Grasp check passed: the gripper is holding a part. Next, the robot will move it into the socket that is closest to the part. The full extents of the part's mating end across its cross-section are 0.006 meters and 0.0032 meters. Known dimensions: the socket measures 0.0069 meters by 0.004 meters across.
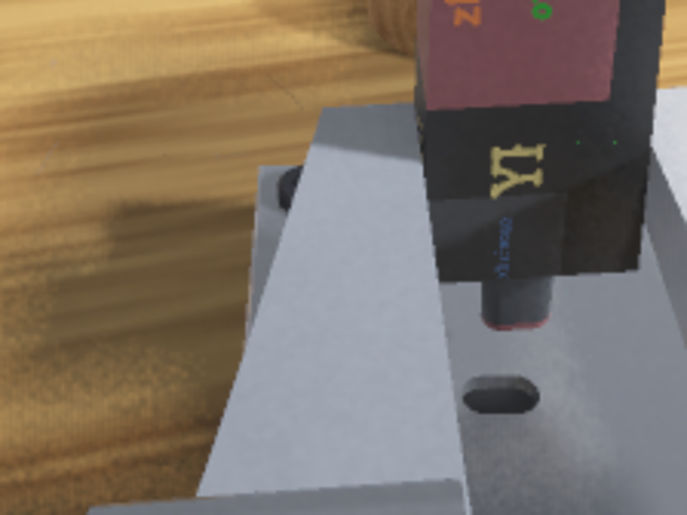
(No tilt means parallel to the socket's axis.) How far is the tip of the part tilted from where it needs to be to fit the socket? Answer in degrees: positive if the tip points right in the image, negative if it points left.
+3°
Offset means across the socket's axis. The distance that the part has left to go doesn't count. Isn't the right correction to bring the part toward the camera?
Yes
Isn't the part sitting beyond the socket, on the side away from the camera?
Yes
